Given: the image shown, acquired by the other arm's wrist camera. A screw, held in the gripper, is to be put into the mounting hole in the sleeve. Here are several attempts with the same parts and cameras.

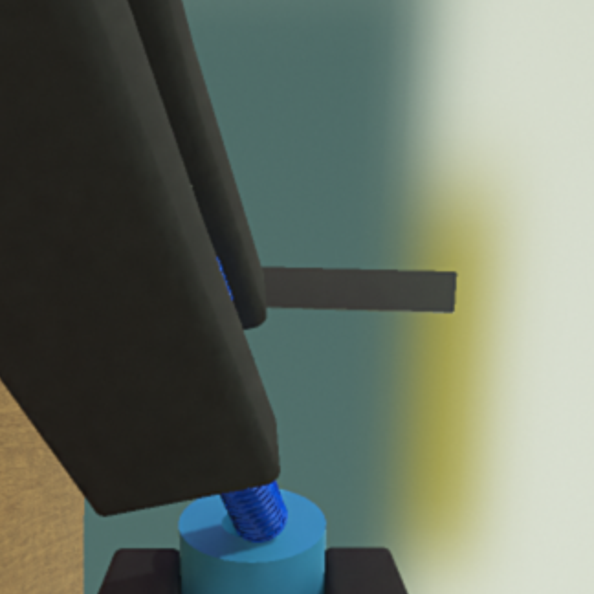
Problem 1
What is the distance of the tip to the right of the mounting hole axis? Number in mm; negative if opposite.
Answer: 1.0

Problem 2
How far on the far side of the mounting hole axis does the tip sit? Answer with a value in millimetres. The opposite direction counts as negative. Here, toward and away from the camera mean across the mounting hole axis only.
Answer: -2.0

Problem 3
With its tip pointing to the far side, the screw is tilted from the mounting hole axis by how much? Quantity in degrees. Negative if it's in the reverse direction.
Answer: 25
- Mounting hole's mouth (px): (252, 522)
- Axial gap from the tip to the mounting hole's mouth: 1.4 mm

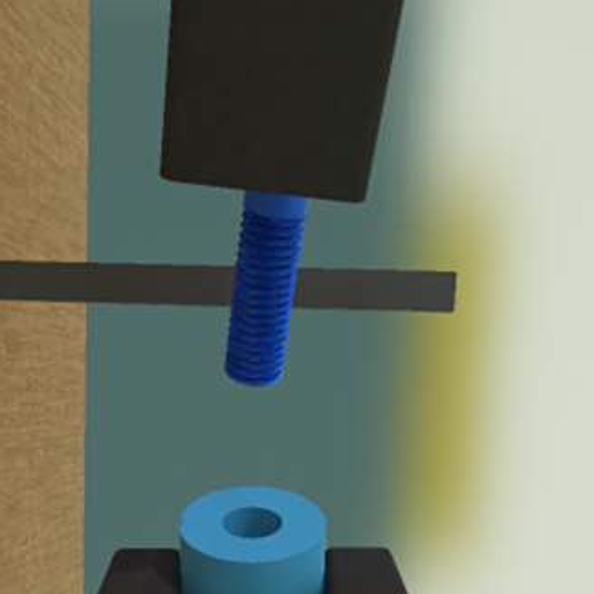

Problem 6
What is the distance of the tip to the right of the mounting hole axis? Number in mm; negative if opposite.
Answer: 0.1

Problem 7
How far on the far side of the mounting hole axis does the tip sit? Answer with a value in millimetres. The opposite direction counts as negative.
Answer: 0.1

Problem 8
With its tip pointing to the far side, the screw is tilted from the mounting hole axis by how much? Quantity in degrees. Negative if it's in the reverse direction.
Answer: 5
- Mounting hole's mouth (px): (252, 522)
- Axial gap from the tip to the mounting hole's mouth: 17.5 mm

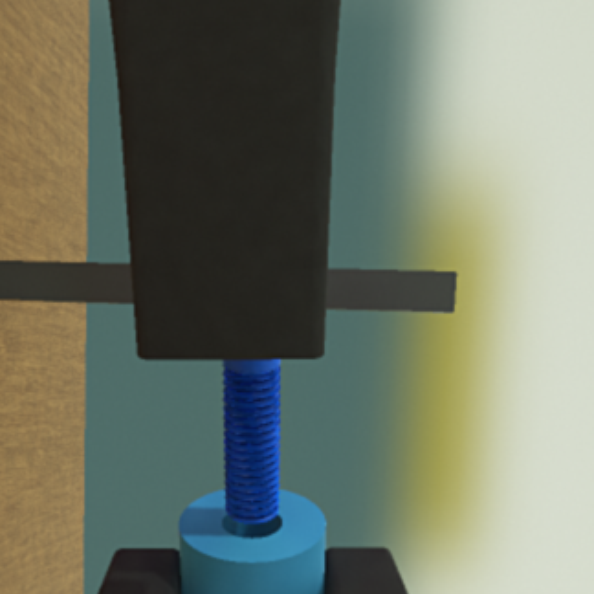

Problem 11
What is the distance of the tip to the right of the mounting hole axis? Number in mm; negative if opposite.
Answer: 0.0

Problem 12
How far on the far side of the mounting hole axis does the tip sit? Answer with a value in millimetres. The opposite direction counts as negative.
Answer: 0.0

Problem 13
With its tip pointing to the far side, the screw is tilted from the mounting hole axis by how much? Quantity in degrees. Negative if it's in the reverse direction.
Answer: 0
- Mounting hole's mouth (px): (252, 522)
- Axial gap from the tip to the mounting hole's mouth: 1.5 mm

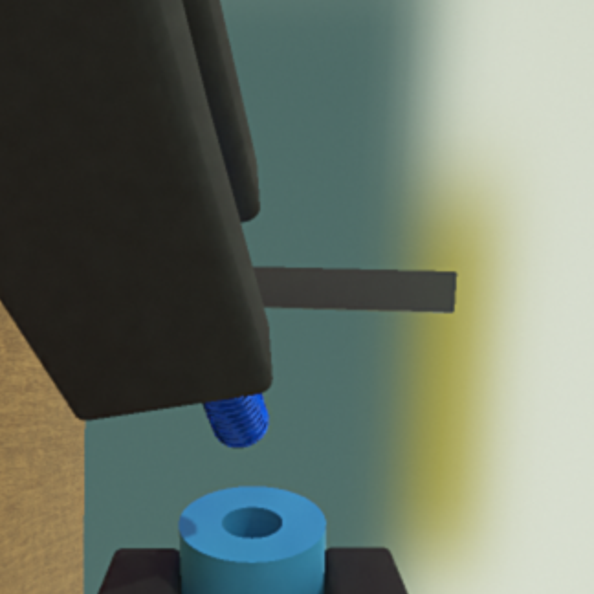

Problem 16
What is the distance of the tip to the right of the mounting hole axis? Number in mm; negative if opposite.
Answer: -1.1

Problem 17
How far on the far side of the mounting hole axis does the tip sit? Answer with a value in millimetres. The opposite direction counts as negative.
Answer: -0.7

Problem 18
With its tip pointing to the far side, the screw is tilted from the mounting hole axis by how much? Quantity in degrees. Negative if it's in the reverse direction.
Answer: 30
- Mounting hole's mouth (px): (252, 522)
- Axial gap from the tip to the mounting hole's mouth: 12.1 mm

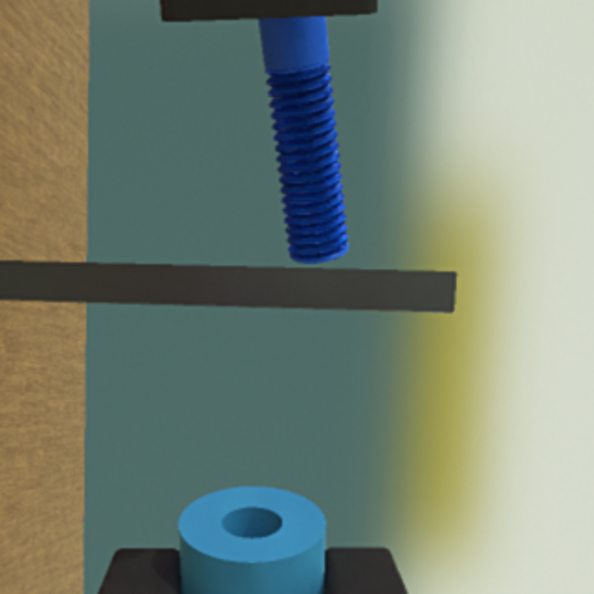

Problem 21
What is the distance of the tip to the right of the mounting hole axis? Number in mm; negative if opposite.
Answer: 6.5

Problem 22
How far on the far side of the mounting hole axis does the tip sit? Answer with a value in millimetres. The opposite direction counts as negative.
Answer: 2.7

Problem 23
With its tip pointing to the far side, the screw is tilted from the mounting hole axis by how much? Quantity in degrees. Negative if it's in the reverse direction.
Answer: 2
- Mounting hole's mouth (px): (252, 522)
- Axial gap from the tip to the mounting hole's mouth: 28.8 mm

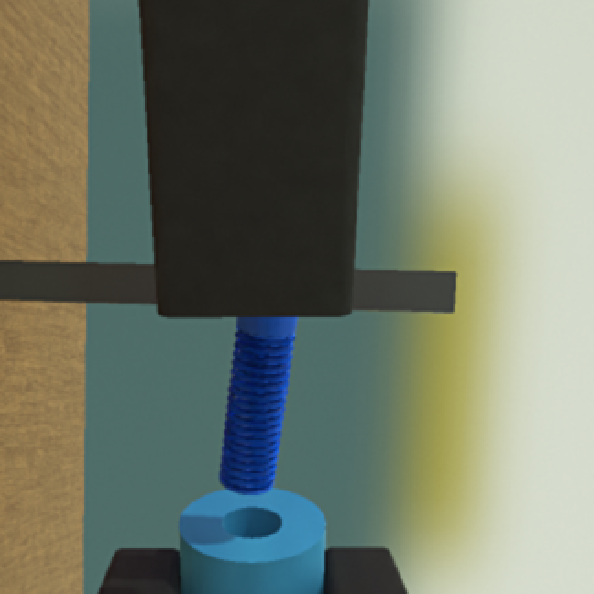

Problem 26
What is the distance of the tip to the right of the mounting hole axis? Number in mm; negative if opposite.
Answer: -0.6

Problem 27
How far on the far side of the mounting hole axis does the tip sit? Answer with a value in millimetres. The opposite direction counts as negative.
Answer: -1.8

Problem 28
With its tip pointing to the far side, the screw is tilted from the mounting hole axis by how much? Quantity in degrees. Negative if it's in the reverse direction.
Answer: 0
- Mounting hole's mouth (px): (252, 522)
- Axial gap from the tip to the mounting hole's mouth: 6.0 mm

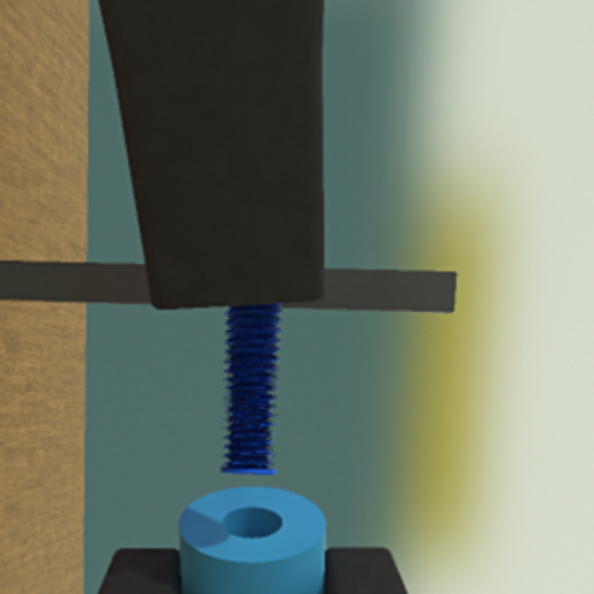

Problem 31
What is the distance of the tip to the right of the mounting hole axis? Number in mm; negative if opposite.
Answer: -0.5

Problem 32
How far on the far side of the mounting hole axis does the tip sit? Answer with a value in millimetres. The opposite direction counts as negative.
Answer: -3.0

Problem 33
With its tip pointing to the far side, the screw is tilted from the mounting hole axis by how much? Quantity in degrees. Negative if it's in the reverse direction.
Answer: -27
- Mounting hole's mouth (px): (252, 522)
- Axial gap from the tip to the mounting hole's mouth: 7.7 mm

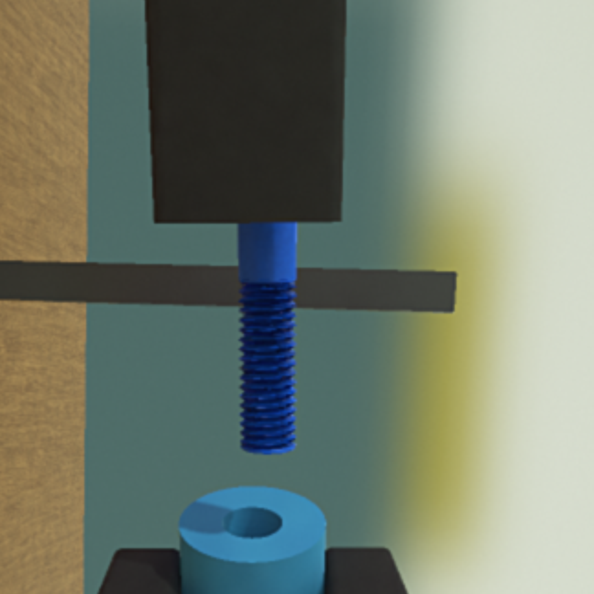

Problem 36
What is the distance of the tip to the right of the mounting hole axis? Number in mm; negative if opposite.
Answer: 1.7

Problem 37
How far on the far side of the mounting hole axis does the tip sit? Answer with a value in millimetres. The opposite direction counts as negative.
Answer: 0.0

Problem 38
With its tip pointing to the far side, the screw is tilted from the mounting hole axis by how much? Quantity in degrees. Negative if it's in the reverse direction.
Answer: -15
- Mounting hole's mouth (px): (252, 522)
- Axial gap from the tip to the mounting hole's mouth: 9.0 mm
